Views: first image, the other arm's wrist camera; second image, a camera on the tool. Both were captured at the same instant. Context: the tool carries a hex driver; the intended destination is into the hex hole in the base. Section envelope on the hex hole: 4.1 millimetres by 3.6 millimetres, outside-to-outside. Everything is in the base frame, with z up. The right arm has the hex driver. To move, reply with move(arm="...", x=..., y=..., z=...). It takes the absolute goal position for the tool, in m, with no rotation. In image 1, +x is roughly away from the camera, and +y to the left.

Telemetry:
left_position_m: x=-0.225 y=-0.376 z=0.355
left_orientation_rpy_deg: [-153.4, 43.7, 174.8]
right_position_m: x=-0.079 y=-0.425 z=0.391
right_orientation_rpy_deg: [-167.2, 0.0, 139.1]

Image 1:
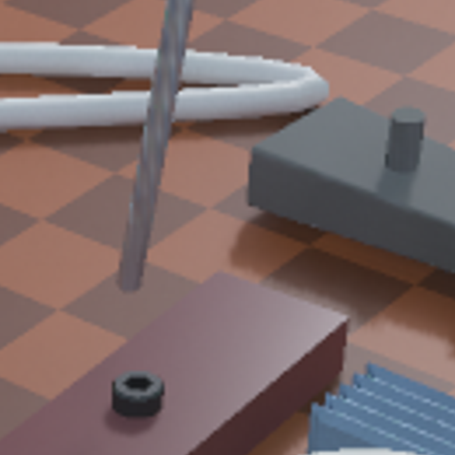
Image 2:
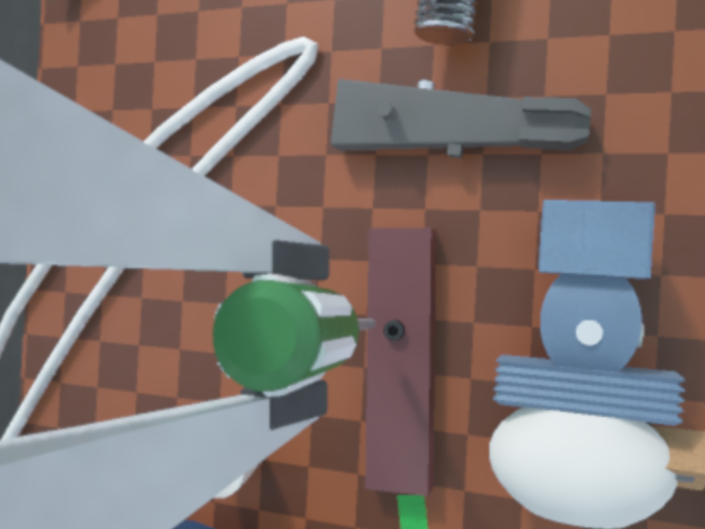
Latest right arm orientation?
[-167.2, 0.0, 139.1]
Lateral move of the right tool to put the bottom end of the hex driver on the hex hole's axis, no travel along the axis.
move(arm="right", x=-0.084, y=-0.426, z=0.391)
